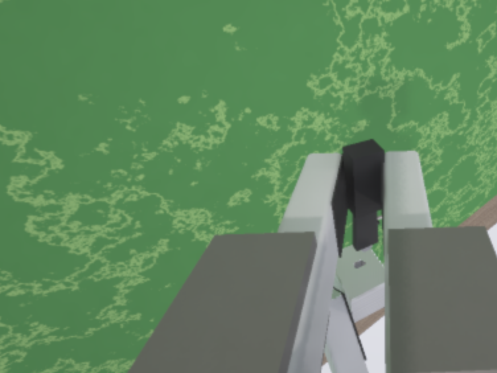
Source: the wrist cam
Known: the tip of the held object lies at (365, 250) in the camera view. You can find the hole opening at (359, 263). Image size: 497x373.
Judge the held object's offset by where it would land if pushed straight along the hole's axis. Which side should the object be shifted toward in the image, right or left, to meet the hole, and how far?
Left, 3.2 mm
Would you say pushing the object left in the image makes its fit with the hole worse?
No
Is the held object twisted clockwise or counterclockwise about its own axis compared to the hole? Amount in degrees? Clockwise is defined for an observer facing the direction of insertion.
Can't tell exactly from this view: somewhere between 11.0° clockwise and 26.0° counterclockwise. A closer look or another angle would help.
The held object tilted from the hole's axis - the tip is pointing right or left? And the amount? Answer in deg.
left, 1.3°
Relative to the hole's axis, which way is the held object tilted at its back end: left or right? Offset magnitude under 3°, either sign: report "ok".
ok
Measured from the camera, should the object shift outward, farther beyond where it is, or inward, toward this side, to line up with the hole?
Outward
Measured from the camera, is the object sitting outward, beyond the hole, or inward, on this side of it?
Inward
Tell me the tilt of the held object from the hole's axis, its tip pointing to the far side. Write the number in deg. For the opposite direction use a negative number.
+3.2
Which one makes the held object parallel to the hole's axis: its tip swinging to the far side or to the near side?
near side
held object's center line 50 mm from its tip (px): (363, 153)
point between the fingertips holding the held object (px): (364, 177)
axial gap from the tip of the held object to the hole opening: 11.6 mm
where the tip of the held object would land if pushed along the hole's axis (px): (366, 268)
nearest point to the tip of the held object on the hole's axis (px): (357, 246)
